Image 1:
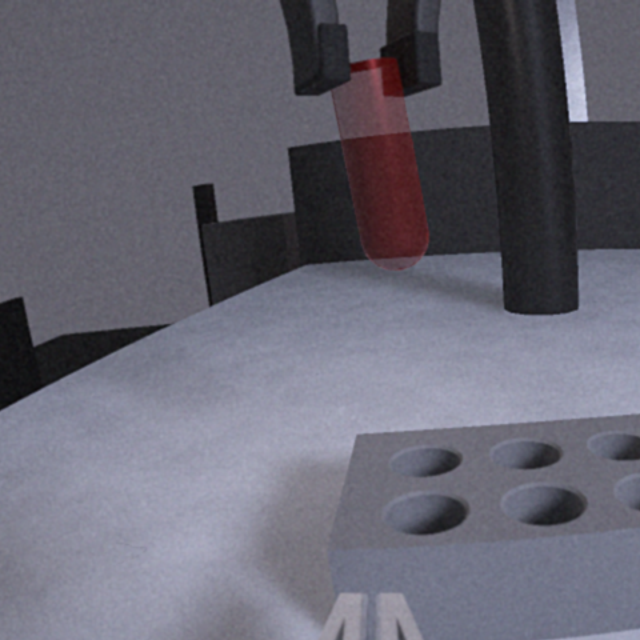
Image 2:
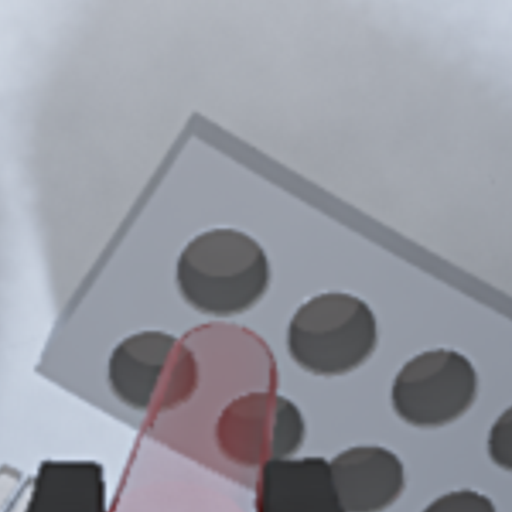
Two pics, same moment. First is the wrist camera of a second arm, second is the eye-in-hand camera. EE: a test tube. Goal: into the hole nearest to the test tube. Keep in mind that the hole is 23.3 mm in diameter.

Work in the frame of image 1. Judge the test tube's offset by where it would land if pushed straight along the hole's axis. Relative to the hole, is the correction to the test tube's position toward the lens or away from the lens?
Toward the lens
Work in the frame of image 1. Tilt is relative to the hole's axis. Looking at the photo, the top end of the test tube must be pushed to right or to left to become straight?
right
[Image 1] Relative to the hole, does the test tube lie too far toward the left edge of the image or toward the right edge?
It lies too far toward the left edge.
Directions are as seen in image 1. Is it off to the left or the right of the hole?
left
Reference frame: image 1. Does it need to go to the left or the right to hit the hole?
right
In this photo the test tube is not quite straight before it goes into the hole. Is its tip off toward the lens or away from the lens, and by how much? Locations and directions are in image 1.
Away from the lens, 3°
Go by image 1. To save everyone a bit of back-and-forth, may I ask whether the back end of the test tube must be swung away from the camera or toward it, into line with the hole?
Away
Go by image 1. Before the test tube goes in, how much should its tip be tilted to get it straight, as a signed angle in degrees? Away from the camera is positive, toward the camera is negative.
-3°
